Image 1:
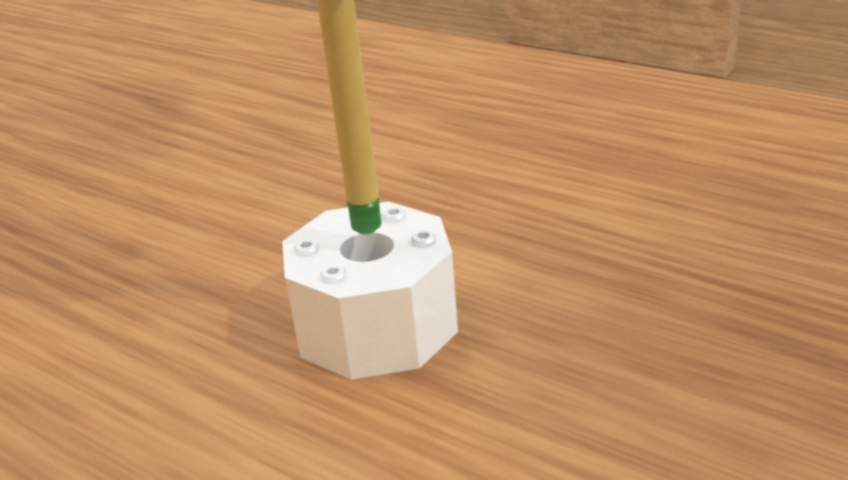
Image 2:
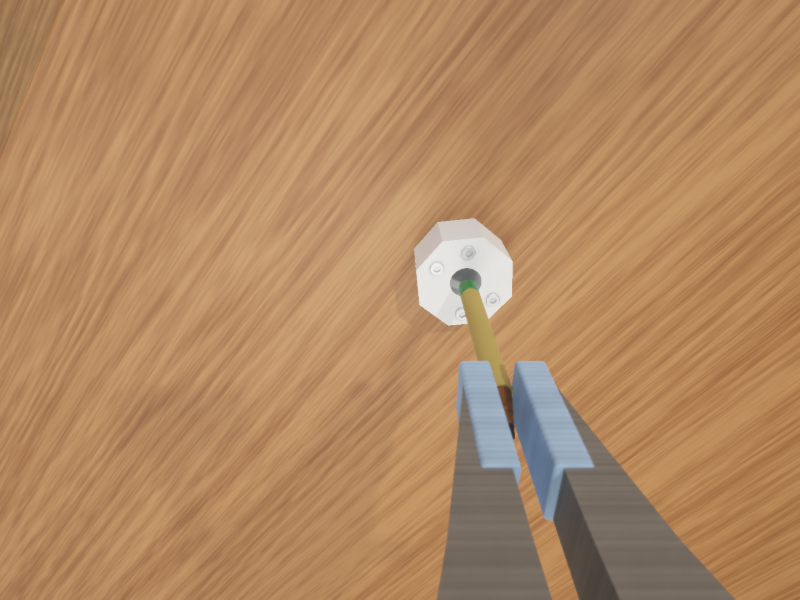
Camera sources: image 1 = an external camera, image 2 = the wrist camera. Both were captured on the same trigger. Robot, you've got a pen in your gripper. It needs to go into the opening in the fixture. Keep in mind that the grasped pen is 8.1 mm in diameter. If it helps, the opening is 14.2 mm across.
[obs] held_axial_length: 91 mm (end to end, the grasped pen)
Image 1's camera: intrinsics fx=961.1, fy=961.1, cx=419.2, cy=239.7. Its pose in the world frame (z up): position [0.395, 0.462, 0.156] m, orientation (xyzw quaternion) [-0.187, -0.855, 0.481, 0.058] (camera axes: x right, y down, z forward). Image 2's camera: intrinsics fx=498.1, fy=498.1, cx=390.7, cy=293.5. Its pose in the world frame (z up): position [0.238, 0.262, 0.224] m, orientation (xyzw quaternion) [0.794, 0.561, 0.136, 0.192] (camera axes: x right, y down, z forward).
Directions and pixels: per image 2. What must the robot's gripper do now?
It's lined up and straight, so slide it straight in.

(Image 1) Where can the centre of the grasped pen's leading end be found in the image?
(366, 227)

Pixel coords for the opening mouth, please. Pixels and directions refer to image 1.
(366, 246)

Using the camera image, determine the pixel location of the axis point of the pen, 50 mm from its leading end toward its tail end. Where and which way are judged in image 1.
(340, 38)

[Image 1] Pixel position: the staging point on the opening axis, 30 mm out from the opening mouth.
(353, 141)

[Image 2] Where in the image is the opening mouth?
(465, 282)

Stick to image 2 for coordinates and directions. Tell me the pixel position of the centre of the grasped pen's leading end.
(467, 287)

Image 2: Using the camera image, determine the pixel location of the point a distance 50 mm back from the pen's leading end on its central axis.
(487, 352)

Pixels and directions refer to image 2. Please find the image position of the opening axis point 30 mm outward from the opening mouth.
(476, 316)

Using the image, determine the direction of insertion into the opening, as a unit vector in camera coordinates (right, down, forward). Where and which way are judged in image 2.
[0.00, -0.46, 0.89]

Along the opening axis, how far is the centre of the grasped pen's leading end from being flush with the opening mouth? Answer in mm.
5.7 mm

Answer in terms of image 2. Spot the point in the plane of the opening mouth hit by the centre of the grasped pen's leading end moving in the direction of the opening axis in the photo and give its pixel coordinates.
(465, 281)

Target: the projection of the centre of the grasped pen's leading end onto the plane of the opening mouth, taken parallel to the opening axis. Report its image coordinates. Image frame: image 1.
(369, 246)
